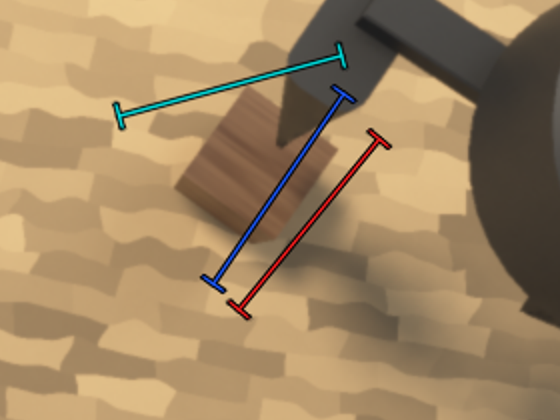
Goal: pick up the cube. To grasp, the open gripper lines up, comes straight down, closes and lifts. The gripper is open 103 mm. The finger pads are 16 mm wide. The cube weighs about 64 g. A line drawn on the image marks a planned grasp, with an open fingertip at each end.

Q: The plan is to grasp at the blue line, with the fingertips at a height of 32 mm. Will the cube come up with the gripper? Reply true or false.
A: true
